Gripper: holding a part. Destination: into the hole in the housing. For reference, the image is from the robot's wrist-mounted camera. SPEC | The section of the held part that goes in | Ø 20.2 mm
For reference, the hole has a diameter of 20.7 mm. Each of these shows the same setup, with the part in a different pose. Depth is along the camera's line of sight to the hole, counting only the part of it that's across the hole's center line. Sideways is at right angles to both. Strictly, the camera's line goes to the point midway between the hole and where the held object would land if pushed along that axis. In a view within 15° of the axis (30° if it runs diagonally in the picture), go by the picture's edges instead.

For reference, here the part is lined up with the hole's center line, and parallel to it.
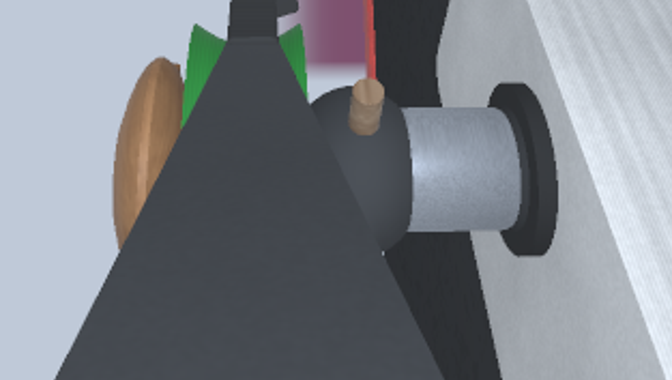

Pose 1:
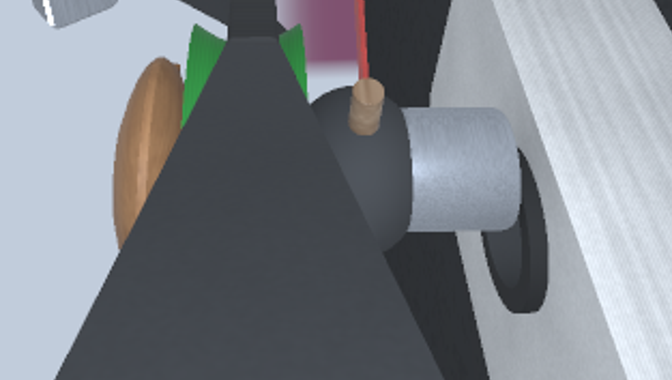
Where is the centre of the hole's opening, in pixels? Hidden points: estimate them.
(501, 224)

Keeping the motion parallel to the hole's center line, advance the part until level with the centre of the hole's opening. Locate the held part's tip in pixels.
(511, 166)

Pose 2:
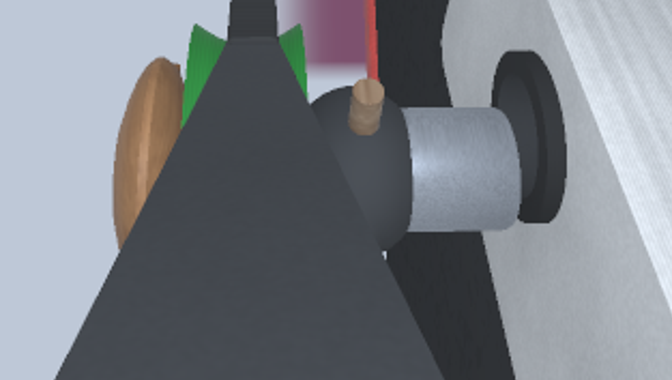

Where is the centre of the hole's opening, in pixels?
(516, 134)

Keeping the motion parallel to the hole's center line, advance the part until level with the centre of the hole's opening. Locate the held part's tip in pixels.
(513, 166)

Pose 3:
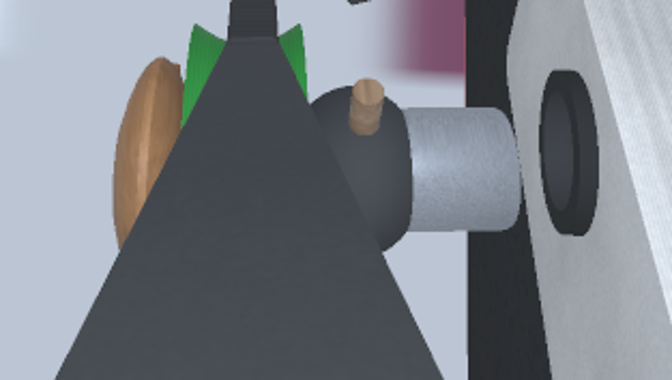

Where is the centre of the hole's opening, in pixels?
(557, 149)

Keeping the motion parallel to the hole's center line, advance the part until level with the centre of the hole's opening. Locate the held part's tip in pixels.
(567, 171)

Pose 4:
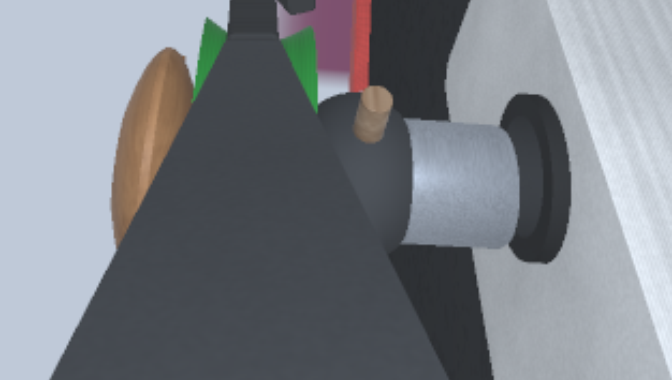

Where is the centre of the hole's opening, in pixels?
(520, 174)

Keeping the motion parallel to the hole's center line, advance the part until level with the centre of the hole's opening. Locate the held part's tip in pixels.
(528, 187)

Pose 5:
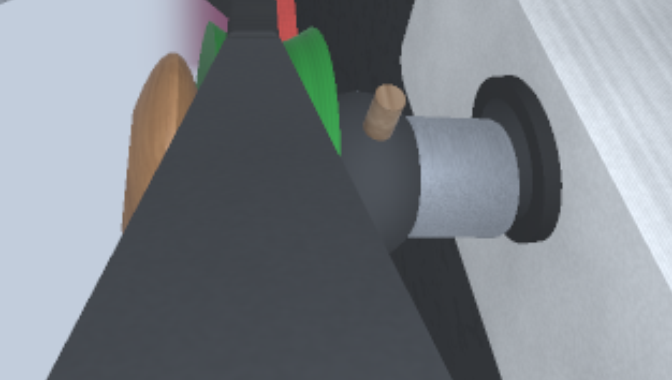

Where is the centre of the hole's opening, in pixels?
(504, 157)

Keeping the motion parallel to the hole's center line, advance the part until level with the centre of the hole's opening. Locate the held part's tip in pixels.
(500, 176)

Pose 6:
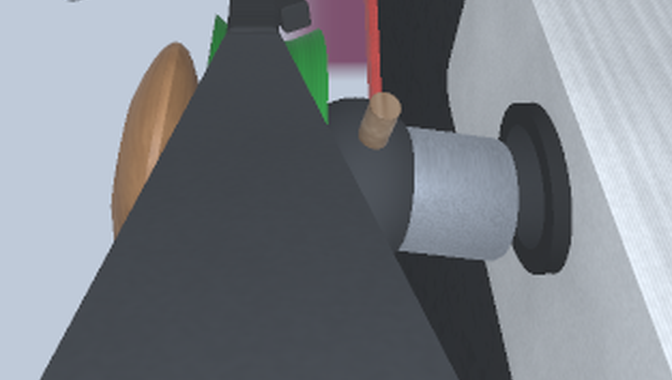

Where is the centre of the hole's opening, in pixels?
(522, 185)

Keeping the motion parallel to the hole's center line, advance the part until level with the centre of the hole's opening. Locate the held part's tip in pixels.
(525, 197)
